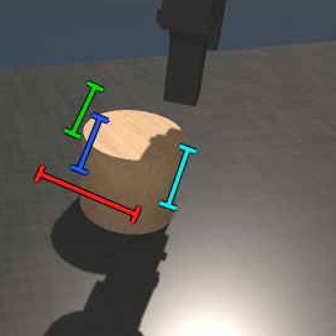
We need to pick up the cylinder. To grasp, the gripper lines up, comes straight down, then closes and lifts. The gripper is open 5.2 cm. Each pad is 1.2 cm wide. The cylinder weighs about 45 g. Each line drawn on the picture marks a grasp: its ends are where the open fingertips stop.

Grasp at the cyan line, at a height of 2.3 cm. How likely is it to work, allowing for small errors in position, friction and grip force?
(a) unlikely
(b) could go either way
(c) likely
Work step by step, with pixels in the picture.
Open fingertips: (168, 205) and (187, 149)
Way in: clear.
The fingers overlap it by 1.8 cm from their tips.
They meet a corner or a slope.
That's too steep for friction to hold.
Answer: a
